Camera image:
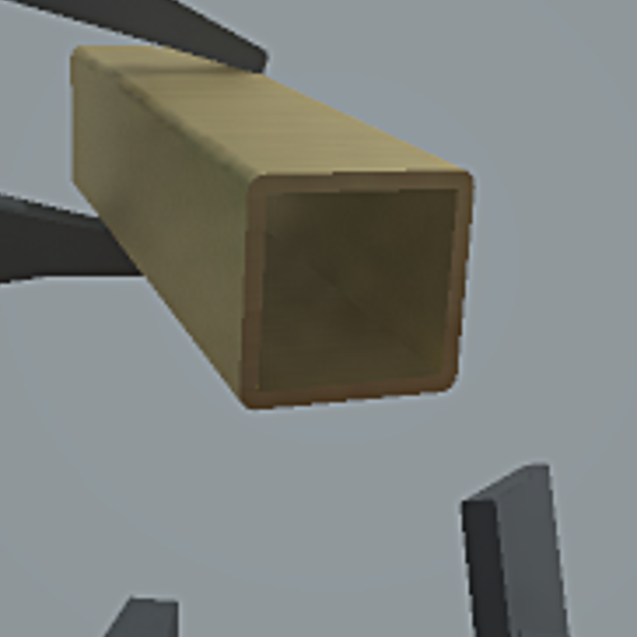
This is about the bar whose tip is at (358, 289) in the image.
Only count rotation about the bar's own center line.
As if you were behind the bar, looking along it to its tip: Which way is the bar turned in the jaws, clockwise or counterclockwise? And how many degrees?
Clockwise, 15°
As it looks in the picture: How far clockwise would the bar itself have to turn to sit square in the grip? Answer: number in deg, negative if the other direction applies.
+15
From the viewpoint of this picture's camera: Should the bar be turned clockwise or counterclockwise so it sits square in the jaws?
Clockwise
